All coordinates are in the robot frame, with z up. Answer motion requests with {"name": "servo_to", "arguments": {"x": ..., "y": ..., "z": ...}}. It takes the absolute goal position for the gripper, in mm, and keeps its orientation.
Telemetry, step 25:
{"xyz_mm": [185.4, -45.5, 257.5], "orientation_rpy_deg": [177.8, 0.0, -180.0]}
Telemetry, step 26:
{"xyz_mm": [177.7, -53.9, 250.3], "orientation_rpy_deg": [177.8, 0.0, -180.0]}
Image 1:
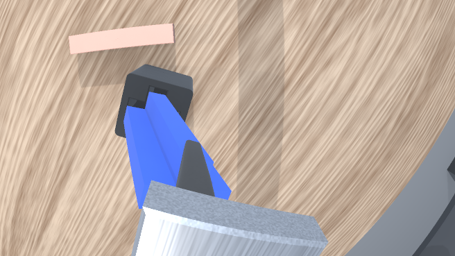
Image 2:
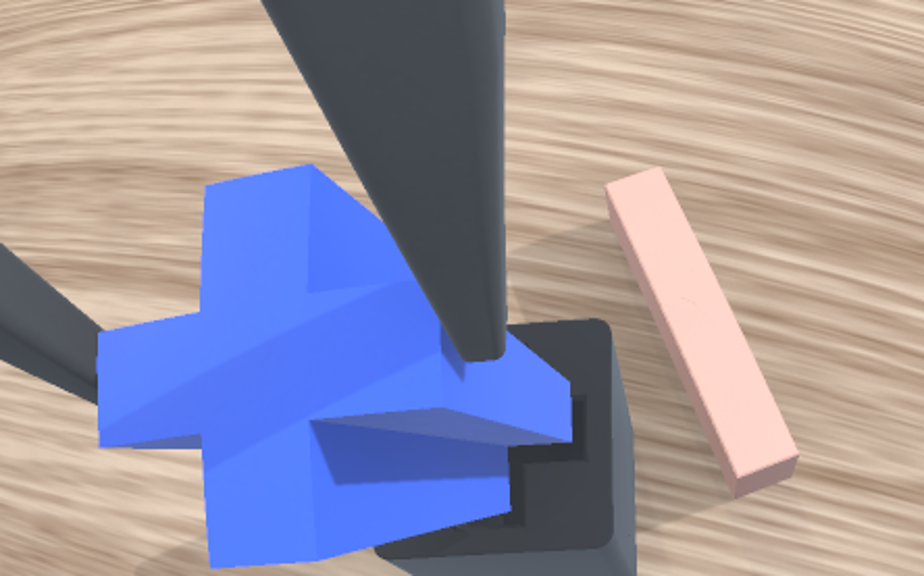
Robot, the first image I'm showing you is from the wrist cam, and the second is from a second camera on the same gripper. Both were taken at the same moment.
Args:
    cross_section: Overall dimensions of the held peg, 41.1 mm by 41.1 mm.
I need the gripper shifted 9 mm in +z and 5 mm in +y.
{"name": "servo_to", "arguments": {"x": 177.7, "y": -48.9, "z": 259.3}}

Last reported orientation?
[177.8, 0.0, -180.0]

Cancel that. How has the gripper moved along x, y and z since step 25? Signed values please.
[-7.7, -8.4, -7.2]

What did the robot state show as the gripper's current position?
[177.7, -53.9, 250.3]
